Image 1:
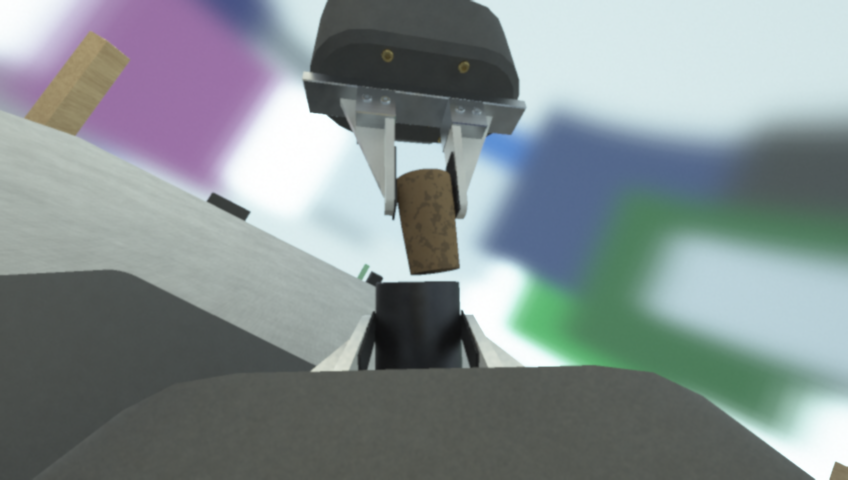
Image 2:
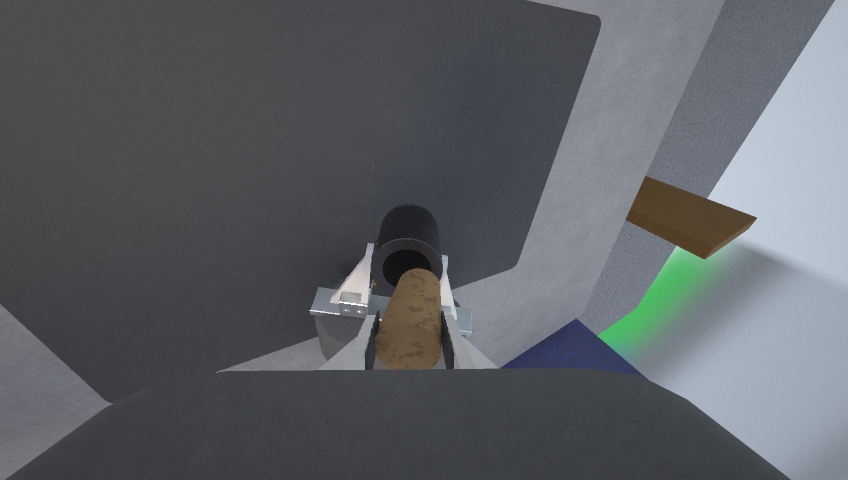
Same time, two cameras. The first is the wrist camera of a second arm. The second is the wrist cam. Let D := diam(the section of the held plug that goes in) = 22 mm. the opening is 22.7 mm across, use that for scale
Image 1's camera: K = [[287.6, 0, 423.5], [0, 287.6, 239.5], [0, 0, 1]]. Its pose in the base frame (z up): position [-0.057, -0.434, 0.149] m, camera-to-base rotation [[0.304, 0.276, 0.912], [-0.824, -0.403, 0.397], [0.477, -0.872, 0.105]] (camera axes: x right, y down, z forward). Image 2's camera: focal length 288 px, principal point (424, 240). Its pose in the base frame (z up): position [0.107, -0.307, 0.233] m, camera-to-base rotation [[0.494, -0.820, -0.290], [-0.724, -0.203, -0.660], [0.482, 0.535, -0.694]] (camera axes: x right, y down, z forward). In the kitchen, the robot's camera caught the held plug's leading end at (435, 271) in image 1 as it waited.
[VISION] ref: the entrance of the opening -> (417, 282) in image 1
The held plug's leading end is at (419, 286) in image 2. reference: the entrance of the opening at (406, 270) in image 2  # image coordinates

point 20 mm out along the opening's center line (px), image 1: (417, 233)
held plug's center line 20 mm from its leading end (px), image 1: (428, 222)
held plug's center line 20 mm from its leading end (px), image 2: (413, 315)
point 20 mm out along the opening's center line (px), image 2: (404, 298)
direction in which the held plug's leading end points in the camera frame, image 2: [0.10, -0.42, 0.90]
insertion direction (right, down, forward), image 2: [-0.01, -0.47, 0.88]
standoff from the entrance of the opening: 3.8 mm
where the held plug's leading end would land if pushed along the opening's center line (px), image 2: (419, 281)
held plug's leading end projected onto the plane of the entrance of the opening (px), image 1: (435, 281)

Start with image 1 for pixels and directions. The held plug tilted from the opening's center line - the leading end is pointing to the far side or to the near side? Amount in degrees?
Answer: 2° to the near side

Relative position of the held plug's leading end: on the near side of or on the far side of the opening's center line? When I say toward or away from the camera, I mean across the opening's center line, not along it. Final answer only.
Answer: near side

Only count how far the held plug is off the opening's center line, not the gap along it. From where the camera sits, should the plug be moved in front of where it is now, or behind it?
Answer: behind
